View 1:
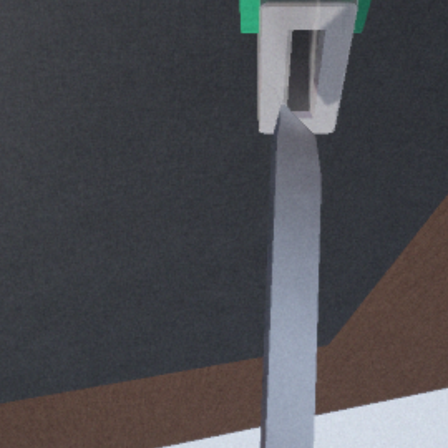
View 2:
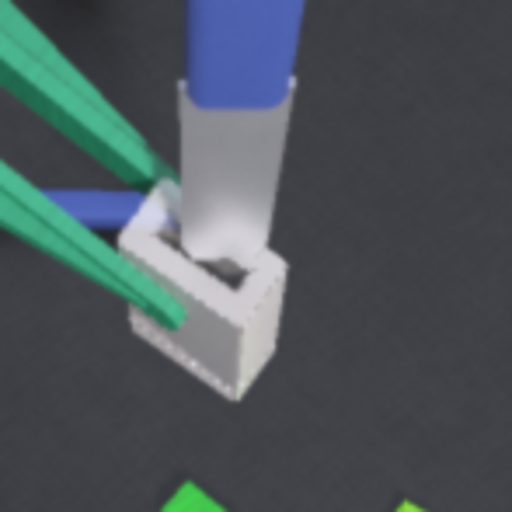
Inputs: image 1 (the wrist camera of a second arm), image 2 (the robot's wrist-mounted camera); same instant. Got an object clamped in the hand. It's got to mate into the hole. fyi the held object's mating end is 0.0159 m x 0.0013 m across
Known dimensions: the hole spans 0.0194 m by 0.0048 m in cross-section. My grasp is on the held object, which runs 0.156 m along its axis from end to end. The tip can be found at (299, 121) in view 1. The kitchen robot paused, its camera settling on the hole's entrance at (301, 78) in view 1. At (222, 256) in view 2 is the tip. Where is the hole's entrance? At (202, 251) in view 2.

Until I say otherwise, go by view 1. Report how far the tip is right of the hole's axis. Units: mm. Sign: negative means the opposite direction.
-0.7
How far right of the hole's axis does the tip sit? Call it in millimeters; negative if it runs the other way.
-0.7
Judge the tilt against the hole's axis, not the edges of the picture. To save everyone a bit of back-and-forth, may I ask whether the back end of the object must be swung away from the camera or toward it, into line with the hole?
Toward
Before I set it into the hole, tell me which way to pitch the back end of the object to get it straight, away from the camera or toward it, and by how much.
Toward the camera by 3°
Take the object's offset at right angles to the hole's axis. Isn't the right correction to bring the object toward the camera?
Yes
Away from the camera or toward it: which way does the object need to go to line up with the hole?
toward
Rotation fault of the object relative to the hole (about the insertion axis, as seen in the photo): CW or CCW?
CCW
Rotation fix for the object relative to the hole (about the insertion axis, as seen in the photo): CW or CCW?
CW
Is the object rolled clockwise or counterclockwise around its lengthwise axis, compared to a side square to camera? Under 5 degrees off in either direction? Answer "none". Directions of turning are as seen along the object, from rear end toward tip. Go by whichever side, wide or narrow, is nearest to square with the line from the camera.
counterclockwise
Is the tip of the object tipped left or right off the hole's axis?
right
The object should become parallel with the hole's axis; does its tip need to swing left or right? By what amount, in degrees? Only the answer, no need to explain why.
left, 2 degrees
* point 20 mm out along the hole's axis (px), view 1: (303, 174)
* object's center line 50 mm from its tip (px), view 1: (290, 370)
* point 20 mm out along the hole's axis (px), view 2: (201, 205)
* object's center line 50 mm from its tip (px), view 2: (232, 143)
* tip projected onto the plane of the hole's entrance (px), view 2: (222, 267)
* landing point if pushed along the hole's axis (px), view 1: (298, 98)
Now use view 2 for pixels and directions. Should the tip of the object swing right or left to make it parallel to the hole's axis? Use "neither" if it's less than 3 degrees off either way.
neither
